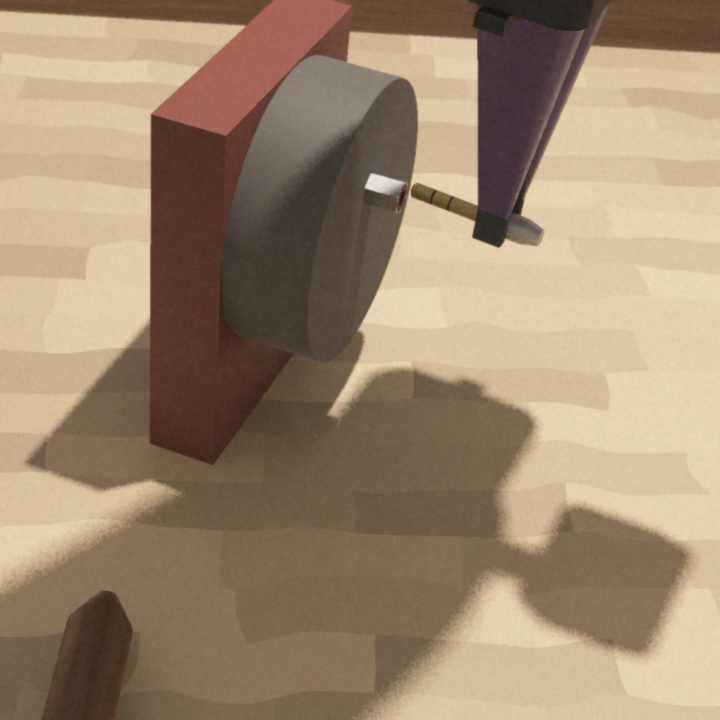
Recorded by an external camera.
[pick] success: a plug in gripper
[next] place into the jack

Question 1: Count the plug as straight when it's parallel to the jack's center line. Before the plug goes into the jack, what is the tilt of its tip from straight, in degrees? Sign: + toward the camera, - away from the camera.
-4.1°

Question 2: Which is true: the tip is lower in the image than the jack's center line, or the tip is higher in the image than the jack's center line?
higher

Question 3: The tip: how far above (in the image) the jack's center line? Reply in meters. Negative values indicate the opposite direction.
+0.0044

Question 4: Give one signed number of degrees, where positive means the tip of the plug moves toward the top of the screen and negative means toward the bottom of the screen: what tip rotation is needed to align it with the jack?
-4.4

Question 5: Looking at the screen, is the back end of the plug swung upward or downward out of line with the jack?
downward

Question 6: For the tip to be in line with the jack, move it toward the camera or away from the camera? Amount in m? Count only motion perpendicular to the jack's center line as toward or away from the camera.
0.0027 m away

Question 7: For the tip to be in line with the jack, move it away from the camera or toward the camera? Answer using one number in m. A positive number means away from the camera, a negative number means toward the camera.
+0.0027
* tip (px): (412, 189)
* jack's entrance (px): (401, 197)
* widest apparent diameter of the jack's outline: 16 px
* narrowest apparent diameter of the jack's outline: 4 px
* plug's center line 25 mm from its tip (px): (469, 210)
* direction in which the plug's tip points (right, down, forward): [-0.88, -0.37, 0.29]
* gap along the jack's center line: 0.0040 m
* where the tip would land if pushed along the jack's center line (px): (403, 186)
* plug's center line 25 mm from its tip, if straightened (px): (472, 206)
